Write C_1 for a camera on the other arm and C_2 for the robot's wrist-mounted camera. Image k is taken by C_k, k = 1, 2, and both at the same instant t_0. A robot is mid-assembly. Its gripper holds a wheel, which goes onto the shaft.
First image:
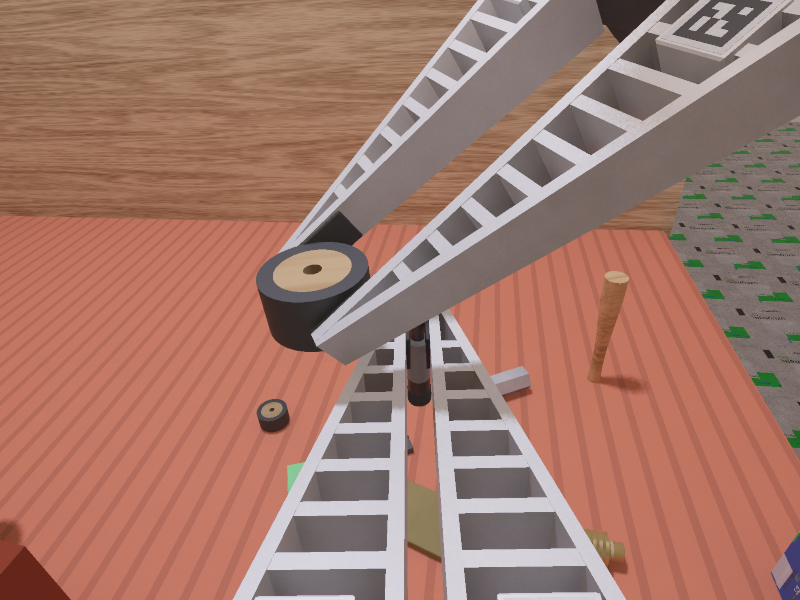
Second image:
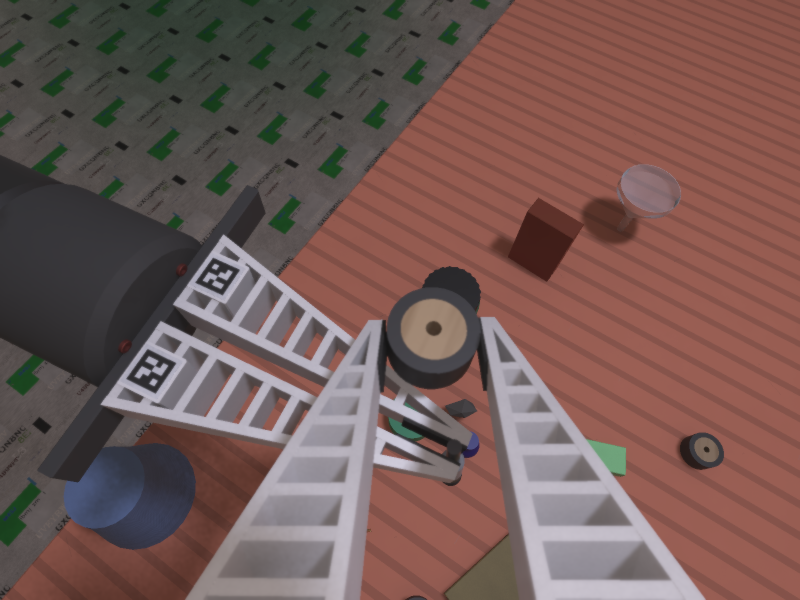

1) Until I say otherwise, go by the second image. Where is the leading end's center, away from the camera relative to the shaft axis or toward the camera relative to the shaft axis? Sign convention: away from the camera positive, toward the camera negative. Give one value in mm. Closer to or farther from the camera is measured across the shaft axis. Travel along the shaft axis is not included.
33

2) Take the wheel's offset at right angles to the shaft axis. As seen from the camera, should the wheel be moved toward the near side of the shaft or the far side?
near
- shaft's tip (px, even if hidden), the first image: (416,283)
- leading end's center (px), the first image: (323,319)
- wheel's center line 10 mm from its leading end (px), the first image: (317,290)
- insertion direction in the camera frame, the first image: [0.04, 0.76, 0.65]
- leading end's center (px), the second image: (429,348)
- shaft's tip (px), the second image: (454,446)
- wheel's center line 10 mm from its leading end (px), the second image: (432,337)
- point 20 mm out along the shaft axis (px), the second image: (456,432)
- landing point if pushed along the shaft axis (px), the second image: (429,352)
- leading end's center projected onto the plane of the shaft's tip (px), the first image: (325,329)
